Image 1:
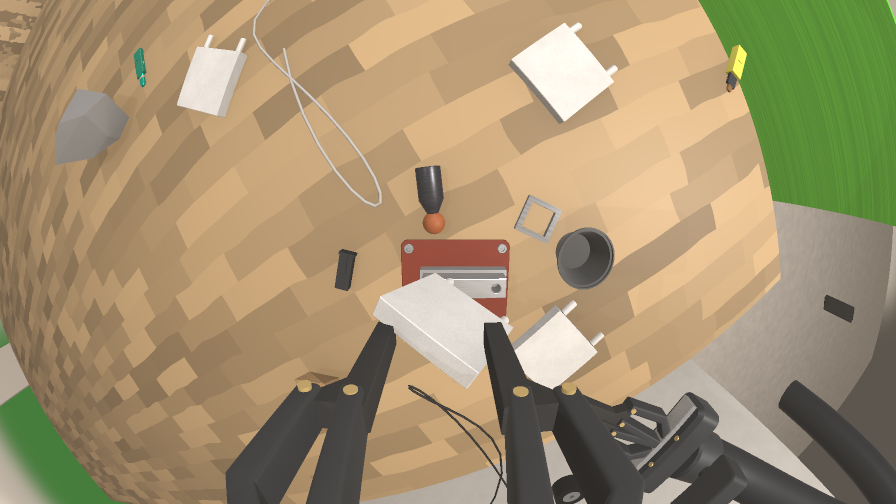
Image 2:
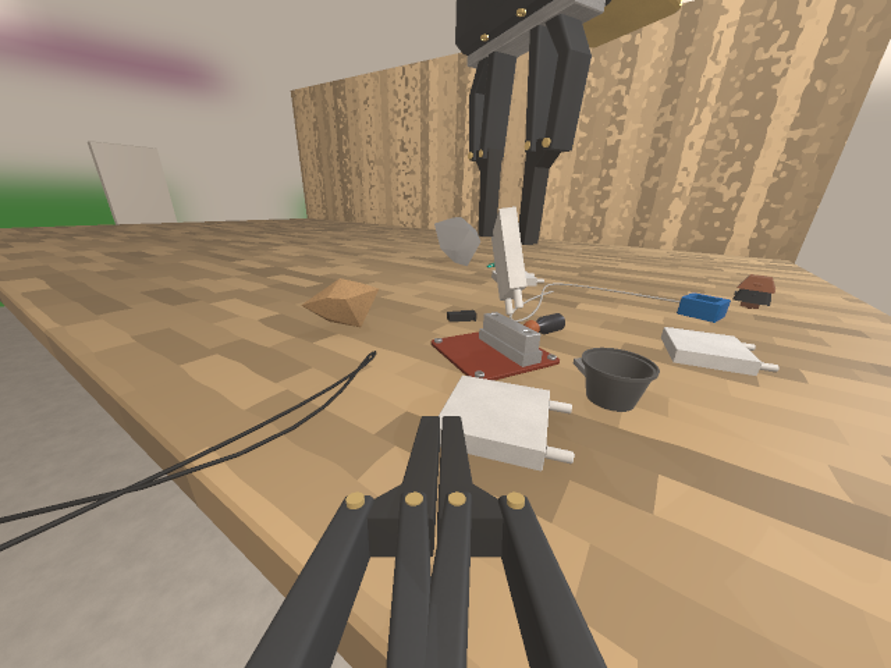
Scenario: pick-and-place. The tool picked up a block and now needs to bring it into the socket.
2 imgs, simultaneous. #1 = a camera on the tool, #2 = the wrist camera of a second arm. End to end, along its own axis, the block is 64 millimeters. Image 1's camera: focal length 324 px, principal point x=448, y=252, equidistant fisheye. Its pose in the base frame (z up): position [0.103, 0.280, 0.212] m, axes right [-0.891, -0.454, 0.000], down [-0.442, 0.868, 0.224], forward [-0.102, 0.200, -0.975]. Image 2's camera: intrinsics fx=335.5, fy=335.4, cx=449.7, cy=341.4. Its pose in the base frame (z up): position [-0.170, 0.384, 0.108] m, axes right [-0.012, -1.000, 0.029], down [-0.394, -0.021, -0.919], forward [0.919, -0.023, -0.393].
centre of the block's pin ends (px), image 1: x=477, y=300
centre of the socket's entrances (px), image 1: x=464, y=289
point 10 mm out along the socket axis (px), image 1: x=465, y=294
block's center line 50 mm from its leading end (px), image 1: x=436, y=331
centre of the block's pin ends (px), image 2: x=514, y=311
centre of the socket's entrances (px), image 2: x=510, y=322
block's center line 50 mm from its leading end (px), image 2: x=504, y=242
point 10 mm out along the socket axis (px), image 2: x=511, y=310
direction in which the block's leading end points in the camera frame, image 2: [0.13, 0.99, -0.03]
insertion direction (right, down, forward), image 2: [-0.03, 0.92, 0.39]
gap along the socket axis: 11.3 mm
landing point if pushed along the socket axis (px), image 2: x=512, y=326
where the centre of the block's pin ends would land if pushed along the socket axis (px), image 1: x=475, y=294

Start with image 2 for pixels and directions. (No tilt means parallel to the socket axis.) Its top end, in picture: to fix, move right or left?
right

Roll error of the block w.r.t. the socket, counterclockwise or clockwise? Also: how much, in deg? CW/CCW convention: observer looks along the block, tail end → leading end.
clockwise, 28 degrees

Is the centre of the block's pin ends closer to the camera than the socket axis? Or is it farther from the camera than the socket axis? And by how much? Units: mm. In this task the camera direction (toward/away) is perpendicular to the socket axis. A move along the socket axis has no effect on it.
closer, 7.6 mm

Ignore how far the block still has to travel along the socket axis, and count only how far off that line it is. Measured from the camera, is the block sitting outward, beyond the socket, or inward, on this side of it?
Inward

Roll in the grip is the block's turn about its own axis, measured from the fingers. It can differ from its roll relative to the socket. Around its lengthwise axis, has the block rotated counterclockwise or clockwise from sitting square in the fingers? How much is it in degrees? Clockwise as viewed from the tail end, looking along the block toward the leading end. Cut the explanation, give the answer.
clockwise, 29 degrees

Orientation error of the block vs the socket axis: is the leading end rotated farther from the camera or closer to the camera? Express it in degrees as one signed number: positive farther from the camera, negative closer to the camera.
-23

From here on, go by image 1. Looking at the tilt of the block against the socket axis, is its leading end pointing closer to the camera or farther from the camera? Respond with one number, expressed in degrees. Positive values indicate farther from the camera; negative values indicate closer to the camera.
+9

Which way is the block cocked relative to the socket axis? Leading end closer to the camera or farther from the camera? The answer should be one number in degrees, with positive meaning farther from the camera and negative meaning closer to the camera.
+9
